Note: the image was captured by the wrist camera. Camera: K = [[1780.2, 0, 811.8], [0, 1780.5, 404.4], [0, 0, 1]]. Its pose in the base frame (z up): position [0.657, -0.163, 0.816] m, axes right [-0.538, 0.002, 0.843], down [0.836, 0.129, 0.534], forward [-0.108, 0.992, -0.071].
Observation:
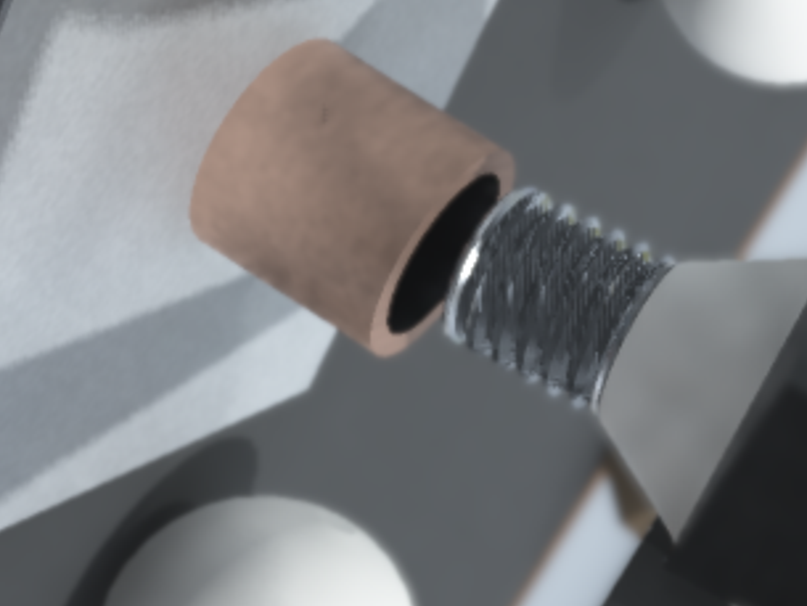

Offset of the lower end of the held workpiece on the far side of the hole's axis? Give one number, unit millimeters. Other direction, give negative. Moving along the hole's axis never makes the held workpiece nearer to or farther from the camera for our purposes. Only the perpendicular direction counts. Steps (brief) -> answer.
Leading end at [487, 261], hole at [444, 254]
Gap along the axis ≈ 2.7 mm
Pushed straight in, it lands at [458, 242]
Its miss has a component of 5.1 px away from the camera
Scale that way ≈ 3.74 px/mm
Offset = 5.1 / 3.74 = 1.4 mm
Final answer: +1.4
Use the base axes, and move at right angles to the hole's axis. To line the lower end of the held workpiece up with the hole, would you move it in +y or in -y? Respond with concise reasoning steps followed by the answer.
Move down in the image ≈ 1.3 mm, along [1.00, 0.07, 0.00]
Move away from the camera ≈ -1.4 mm, along [-0.07, 1.00, 0.00]
y: 1.3 × 0.07 + -1.4 × 1.0 = -1.3 mm
Final answer: -y
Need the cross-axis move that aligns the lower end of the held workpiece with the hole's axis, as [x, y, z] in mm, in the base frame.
[1.4, -1.3, 0.0]
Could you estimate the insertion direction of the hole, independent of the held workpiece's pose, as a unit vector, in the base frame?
[0.00, 0.00, -1.00]
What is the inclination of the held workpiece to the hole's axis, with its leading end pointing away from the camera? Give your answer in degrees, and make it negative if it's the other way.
+2
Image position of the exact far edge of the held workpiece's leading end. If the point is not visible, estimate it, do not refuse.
[508, 274]
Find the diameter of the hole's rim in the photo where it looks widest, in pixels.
190
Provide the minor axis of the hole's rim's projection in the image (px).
55
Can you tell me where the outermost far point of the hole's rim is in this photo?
[467, 268]
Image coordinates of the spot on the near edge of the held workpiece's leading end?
[464, 246]
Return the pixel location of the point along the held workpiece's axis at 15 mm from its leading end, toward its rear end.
[656, 349]
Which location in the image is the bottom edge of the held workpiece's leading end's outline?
[446, 337]
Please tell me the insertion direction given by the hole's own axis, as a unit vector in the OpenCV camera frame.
[-0.84, -0.53, 0.07]
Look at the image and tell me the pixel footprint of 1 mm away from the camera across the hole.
3.8
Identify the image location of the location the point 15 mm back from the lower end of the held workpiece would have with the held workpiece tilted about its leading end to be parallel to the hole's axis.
[648, 363]
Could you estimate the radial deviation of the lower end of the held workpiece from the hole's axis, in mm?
1.9
